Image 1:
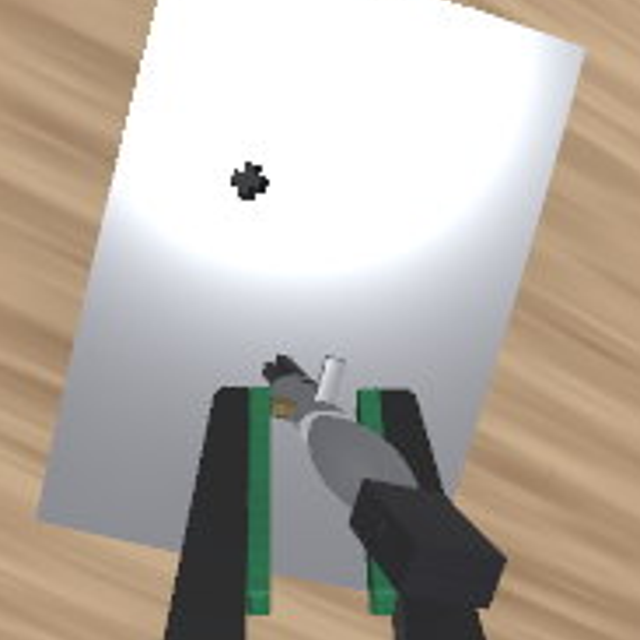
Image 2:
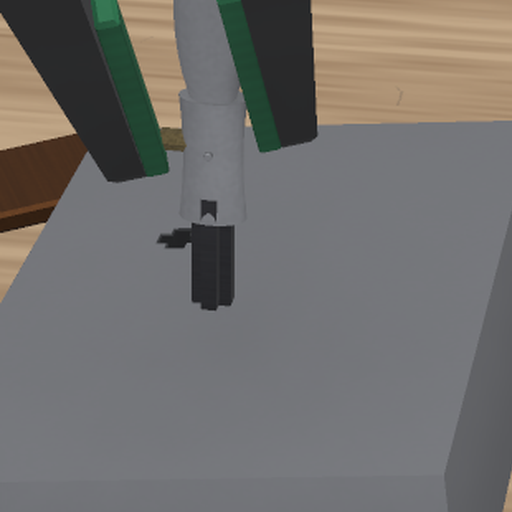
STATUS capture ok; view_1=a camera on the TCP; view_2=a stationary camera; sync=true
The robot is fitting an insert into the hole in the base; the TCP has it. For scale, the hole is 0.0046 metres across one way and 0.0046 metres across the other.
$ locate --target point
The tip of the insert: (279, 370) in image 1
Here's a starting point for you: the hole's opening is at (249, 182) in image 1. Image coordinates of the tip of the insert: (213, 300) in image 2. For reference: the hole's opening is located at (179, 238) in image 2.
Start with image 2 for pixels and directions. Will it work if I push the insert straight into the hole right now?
No. Swing the insert's tail end 7° left, pivoting on its tip. Shift the insert 2.7 mm left and 24.2 mm away from the camera. Then guide it straight in.
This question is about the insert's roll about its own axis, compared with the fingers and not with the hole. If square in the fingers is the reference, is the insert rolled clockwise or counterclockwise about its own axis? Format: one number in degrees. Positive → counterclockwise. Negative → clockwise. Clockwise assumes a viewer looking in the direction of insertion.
-16
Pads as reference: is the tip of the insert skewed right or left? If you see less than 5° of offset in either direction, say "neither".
left
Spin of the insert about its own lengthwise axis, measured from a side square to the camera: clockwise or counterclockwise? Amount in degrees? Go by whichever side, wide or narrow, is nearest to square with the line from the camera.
clockwise, 13°
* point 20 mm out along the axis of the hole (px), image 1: (262, 194)
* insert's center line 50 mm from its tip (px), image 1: (403, 517)
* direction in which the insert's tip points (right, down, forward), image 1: [-0.21, -0.28, 0.94]
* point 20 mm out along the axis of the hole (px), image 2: (155, 86)
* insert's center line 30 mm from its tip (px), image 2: (213, 56)
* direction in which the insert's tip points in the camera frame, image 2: [-0.09, 0.90, 0.43]
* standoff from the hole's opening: 4.1 mm
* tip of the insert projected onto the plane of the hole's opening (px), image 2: (217, 332)
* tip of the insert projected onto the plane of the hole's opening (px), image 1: (276, 363)
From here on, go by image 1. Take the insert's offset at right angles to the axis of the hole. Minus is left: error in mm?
3.5 mm
